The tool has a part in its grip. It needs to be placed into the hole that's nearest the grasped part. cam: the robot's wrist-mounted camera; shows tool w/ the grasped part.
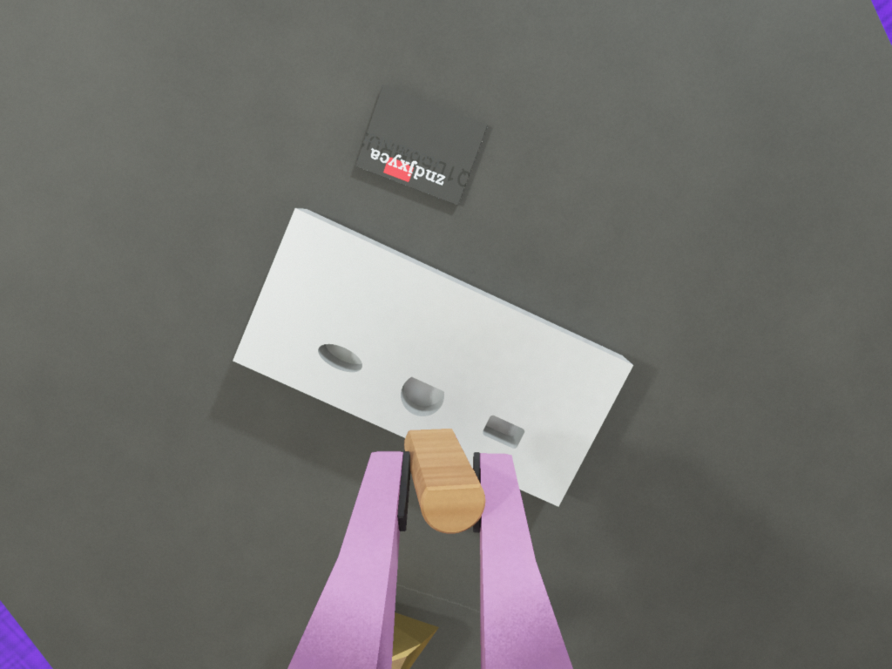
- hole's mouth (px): [422, 395]
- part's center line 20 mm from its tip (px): [442, 475]
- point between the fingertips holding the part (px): [441, 458]
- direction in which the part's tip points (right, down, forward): [-0.15, -0.19, 0.97]
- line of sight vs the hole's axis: 16°
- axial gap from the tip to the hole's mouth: 38 mm
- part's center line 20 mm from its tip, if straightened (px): [425, 475]
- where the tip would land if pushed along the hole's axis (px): [436, 398]
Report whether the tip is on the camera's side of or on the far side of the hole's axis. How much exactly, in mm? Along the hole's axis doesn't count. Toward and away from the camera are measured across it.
0 mm
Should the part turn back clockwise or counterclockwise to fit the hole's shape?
clockwise
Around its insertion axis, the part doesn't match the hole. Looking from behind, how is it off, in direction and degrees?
Counter-clockwise by 24°
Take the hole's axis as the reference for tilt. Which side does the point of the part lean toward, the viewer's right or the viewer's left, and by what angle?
The viewer's left, 10°
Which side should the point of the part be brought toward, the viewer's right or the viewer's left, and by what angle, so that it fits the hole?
The viewer's right, 10°
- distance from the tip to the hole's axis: 4 mm
